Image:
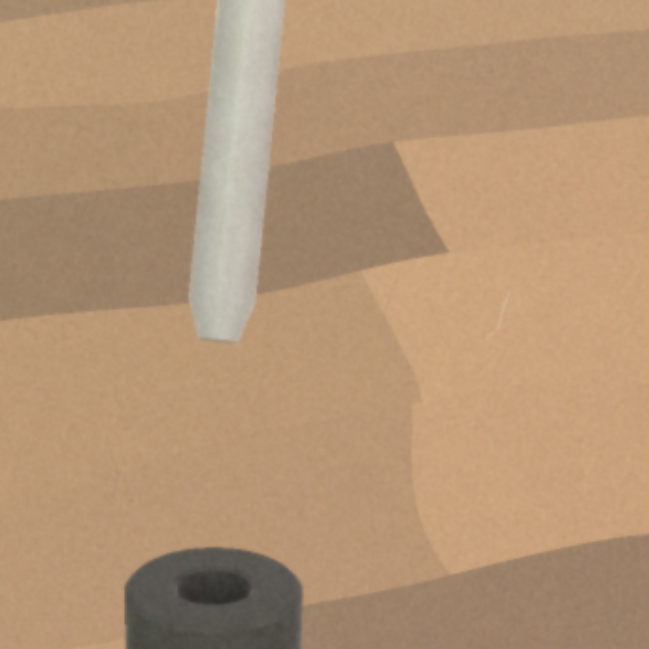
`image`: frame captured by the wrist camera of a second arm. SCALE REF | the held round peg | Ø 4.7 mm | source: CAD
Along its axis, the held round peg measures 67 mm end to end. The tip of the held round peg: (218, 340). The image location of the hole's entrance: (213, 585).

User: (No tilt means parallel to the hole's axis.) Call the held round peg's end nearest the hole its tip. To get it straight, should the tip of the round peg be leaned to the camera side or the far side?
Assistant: Lean it 25° to the far side.

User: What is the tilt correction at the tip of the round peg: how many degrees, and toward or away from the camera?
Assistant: 25° away from the camera

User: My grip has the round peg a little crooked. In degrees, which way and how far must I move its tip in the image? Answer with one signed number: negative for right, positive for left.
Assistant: -6°

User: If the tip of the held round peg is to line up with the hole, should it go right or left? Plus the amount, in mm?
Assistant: 0.3 mm left

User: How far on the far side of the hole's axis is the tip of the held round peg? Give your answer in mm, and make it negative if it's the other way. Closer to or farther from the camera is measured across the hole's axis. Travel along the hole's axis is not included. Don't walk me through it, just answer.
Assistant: -1.5
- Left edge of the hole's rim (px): (175, 584)
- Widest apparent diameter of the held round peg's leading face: 40 px
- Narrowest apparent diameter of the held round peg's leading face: 4 px
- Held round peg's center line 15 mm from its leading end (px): (238, 128)
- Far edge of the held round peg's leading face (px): (217, 342)
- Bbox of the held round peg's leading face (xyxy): [198, 338, 237, 343]
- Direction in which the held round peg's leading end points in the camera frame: [-0.10, 0.99, 0.05]
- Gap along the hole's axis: 20.4 mm
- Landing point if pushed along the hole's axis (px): (217, 594)
